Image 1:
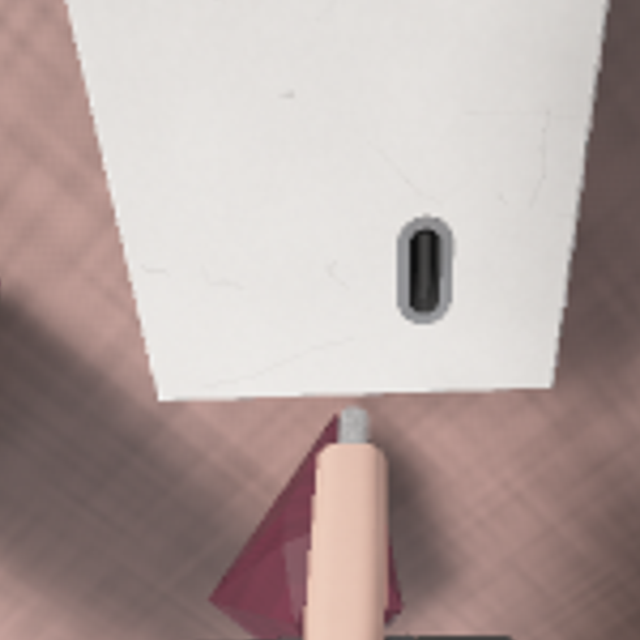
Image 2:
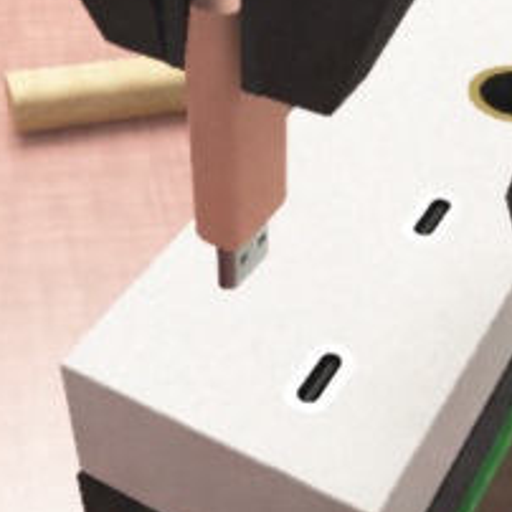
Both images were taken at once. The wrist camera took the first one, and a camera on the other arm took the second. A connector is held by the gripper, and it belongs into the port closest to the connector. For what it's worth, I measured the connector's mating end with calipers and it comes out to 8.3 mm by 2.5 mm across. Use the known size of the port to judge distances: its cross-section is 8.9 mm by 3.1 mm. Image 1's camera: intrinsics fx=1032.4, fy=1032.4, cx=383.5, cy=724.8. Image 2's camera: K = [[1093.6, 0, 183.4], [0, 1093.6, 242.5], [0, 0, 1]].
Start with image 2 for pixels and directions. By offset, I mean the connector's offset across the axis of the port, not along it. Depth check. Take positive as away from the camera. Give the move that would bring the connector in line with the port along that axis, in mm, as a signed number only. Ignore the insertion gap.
+0.9
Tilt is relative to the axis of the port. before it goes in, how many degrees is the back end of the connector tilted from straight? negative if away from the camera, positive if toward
-4°
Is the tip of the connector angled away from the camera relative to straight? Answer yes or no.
no
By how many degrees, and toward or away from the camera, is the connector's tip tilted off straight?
4 degrees, toward the camera.
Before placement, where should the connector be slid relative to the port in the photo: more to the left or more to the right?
It should be slid more to the right.
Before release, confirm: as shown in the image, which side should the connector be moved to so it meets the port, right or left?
Right
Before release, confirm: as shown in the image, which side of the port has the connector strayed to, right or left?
Left
